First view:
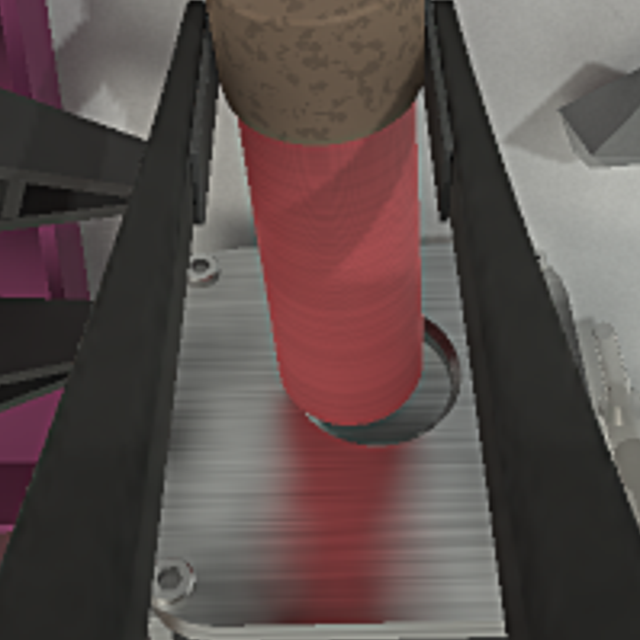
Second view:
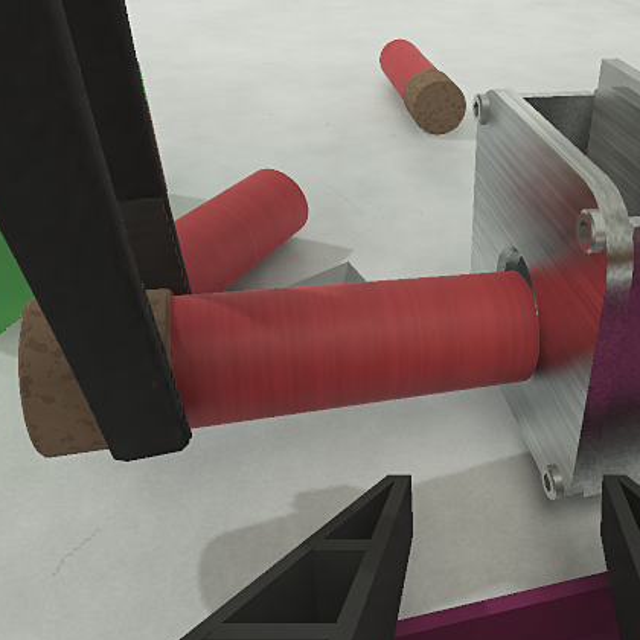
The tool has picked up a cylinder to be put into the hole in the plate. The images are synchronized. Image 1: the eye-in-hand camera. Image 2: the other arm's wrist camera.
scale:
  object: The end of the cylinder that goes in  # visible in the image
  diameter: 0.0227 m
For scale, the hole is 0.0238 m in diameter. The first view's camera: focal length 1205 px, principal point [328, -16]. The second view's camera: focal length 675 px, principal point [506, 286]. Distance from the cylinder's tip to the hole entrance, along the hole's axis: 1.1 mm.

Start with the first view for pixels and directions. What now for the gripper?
Swing the cylinder's tail end 3° right and 5° farther from the camera, pivoting on its leading end. Shift the cylinder 3.9 mm right and 1.3 mm closer to the camera. Then push it straight in.
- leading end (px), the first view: [350, 358]
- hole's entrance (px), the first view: [375, 370]
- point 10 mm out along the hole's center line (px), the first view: [375, 329]
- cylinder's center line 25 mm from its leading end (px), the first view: [341, 260]
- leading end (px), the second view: [515, 325]
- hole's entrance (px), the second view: [515, 308]
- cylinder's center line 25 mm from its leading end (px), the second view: [395, 339]
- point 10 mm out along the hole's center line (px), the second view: [469, 315]
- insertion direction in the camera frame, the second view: [0.95, -0.12, 0.30]
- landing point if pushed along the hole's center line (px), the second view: [521, 325]
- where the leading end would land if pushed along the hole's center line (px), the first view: [350, 363]
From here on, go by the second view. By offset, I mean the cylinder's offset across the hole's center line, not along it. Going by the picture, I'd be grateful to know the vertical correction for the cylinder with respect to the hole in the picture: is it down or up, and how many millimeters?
Up, 3.5 mm
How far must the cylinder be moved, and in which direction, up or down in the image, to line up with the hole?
3.5 mm up
